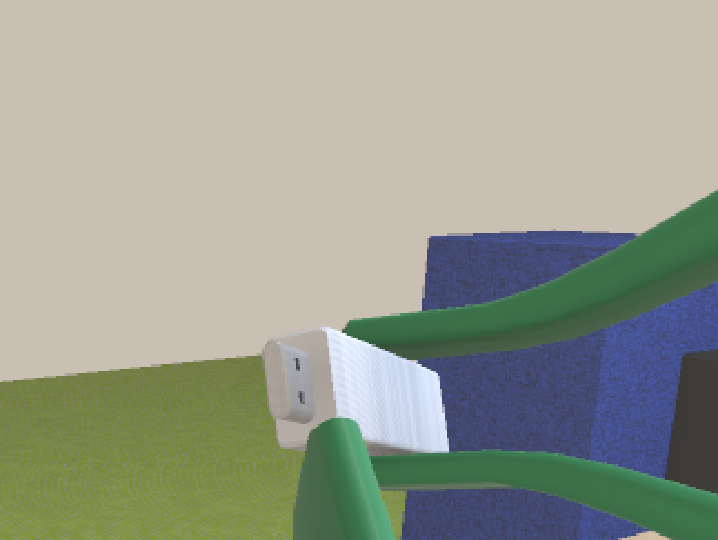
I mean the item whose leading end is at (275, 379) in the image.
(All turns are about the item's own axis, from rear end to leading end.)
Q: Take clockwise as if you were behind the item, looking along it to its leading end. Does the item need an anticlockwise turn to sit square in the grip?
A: Yes
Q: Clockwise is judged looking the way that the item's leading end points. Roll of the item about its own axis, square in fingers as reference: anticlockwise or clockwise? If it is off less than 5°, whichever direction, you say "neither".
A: Clockwise
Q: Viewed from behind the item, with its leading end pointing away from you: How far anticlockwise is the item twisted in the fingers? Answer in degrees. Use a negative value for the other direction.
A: -6.5
